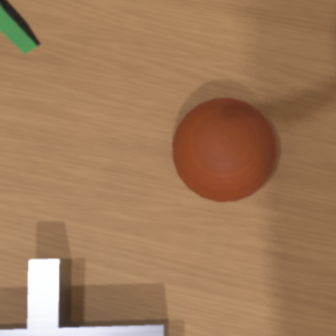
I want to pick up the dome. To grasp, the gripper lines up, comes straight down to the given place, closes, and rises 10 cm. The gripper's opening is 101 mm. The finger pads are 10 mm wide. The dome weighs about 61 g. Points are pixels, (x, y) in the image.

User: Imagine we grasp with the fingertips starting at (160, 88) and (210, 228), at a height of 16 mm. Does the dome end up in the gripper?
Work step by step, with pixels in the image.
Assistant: Way in: clear.
The fingers overlap it by 12 mm from their tips.
They meet a corner or a slope.
That's too steep for friction to hold.
Answer: No
